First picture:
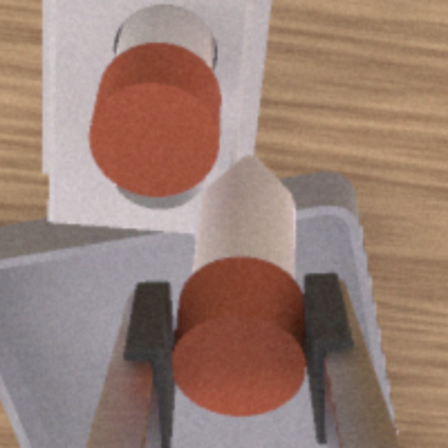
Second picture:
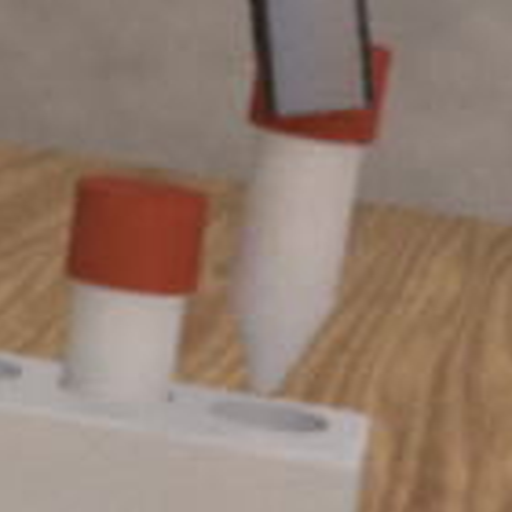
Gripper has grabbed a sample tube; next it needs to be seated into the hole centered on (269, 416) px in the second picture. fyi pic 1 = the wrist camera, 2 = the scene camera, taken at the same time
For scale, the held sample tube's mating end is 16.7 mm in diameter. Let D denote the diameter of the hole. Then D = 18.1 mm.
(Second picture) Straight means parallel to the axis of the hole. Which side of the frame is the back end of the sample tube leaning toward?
Right
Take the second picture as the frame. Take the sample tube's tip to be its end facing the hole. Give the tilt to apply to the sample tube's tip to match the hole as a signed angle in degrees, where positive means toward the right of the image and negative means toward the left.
+2°
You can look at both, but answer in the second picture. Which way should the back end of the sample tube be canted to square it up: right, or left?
It should be canted left.
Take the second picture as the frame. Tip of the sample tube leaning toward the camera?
No
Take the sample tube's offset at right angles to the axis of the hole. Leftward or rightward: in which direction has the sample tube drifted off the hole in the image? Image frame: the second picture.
Leftward
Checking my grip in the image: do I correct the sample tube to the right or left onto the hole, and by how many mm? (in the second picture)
Right, 2 mm
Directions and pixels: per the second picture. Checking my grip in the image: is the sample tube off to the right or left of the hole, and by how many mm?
Left, 2 mm
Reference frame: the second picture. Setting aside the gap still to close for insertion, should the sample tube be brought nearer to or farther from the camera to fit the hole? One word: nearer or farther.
nearer
